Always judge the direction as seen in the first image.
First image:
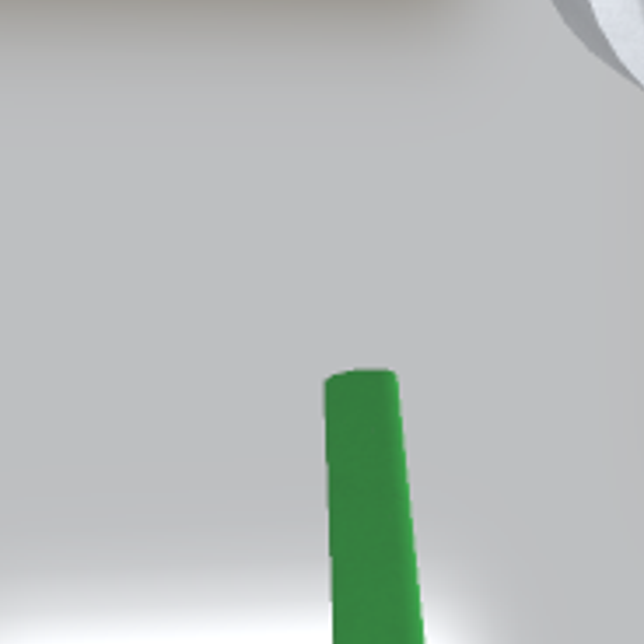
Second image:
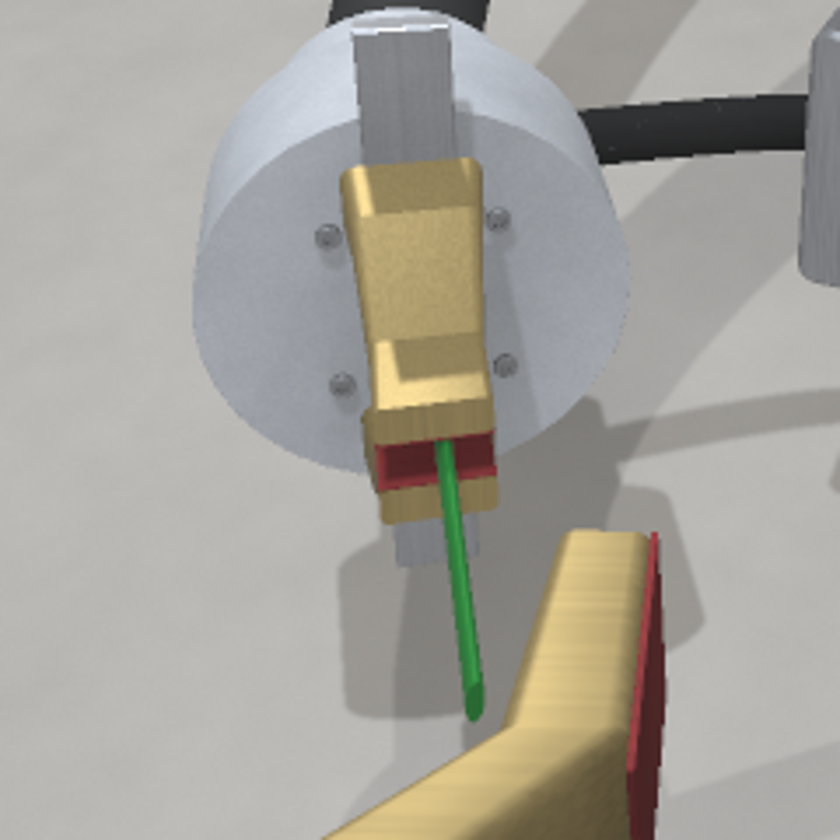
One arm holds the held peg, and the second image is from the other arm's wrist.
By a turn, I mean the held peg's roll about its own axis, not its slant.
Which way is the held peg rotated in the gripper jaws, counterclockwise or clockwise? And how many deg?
Counterclockwise, 5 degrees
